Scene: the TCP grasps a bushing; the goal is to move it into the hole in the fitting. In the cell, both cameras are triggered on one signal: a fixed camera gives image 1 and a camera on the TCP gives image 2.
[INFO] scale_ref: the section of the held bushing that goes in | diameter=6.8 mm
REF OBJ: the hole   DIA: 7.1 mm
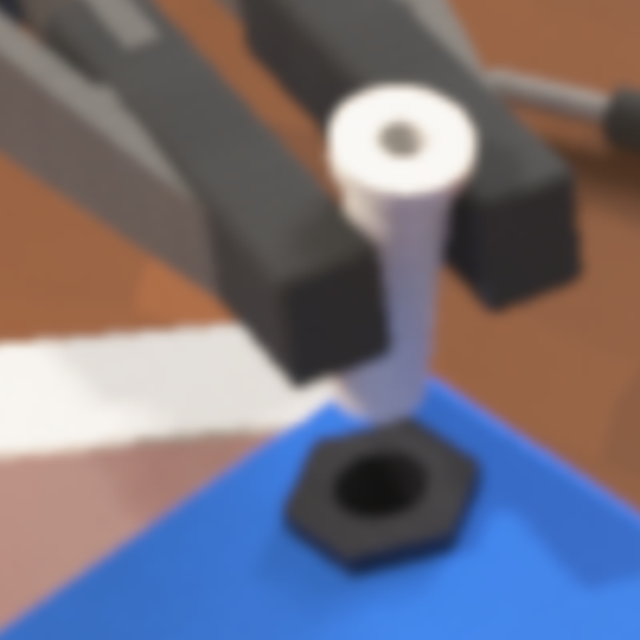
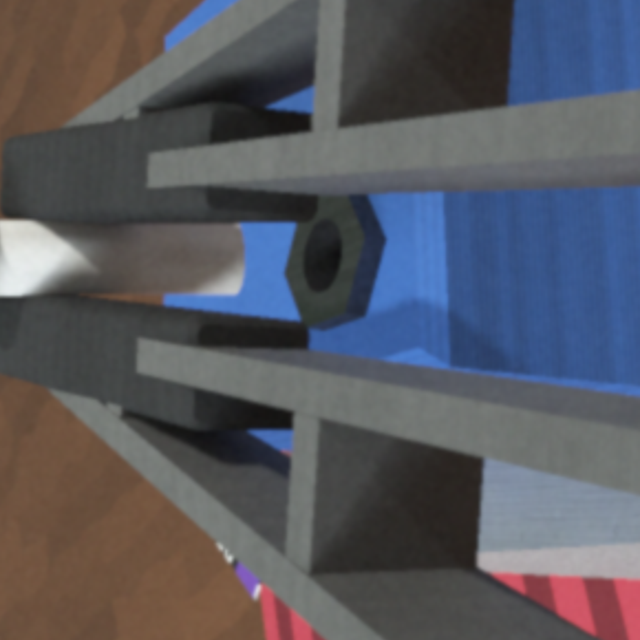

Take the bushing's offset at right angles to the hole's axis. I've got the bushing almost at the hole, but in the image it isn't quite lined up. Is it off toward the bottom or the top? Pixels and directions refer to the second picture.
bottom
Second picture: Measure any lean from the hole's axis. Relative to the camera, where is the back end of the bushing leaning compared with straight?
Away from the camera
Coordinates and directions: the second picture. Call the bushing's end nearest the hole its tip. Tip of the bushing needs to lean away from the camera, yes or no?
Yes
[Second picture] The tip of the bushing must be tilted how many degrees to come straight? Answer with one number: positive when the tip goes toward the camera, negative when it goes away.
-11°
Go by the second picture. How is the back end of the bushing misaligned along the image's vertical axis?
Tilted down
